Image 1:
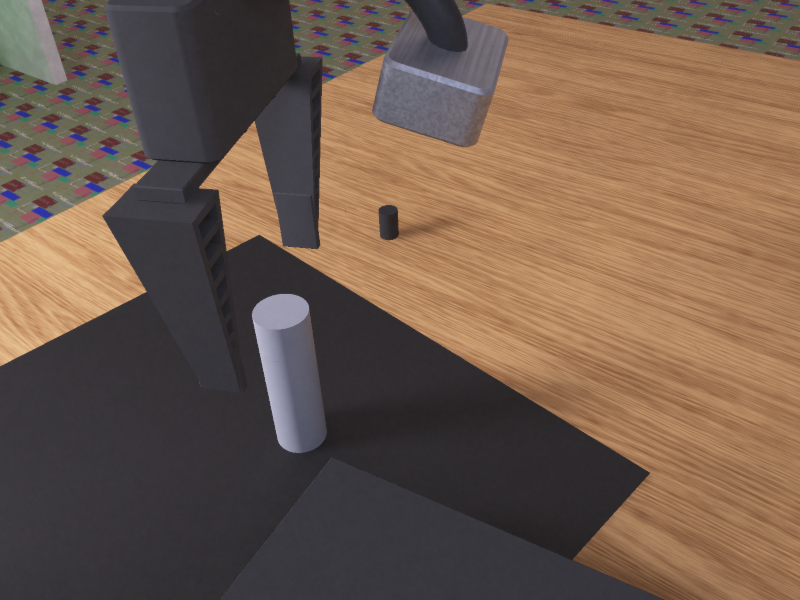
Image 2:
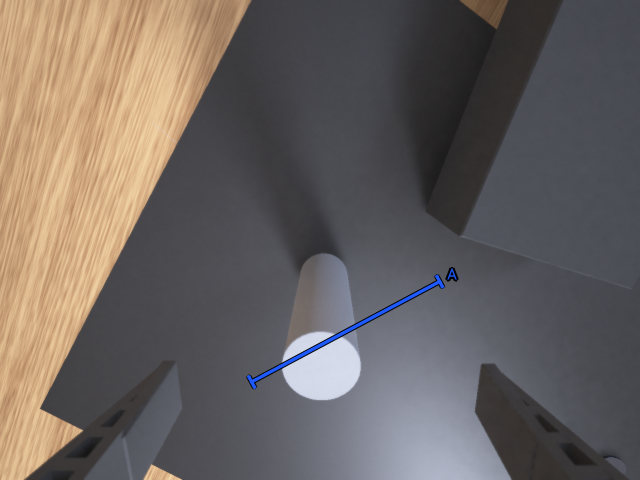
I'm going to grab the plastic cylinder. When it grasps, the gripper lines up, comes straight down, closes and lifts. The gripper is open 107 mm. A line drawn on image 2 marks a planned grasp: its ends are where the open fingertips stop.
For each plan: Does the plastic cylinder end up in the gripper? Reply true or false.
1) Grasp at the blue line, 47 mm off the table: true
